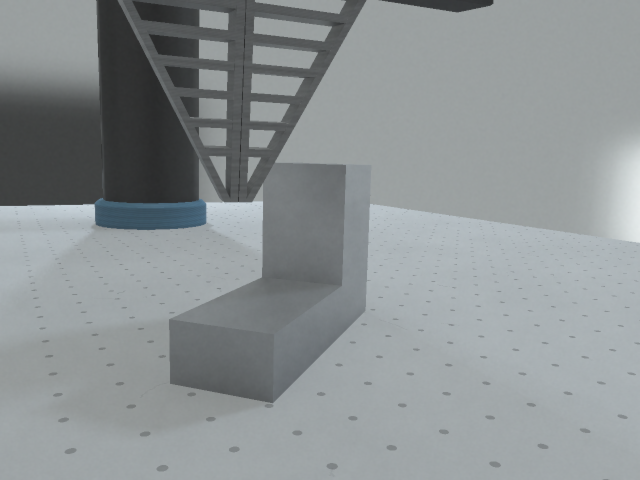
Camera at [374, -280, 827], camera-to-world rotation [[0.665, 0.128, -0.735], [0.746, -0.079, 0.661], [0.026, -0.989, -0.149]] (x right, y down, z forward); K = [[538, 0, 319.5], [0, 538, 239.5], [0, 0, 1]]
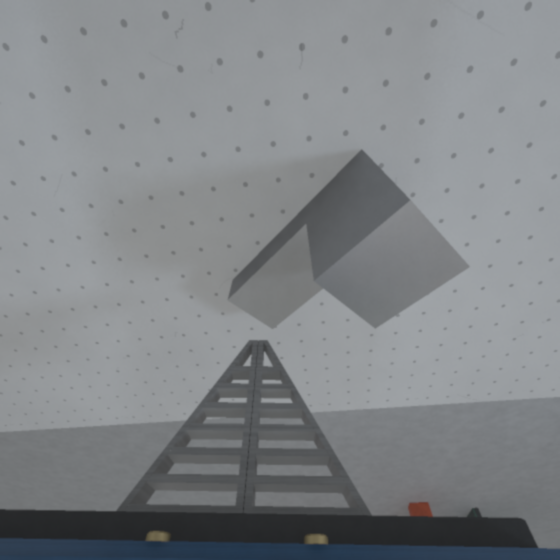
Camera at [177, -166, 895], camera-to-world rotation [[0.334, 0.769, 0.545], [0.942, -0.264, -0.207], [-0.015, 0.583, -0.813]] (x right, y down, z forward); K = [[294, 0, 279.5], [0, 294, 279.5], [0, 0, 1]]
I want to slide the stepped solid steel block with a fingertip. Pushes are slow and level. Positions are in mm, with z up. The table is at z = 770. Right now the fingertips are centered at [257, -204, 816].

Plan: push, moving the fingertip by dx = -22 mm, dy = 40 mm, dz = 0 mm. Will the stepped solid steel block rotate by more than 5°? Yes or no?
No

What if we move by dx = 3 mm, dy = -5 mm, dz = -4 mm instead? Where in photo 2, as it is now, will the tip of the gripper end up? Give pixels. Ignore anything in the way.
[251, 344]

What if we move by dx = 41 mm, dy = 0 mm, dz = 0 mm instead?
[291, 401]

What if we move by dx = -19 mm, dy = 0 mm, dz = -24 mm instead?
[245, 272]

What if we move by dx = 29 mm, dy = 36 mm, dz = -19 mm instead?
[354, 337]

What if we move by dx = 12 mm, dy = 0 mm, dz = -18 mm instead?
[270, 331]

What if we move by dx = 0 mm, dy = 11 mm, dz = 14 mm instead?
[284, 369]

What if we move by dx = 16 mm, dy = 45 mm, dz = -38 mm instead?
[360, 286]
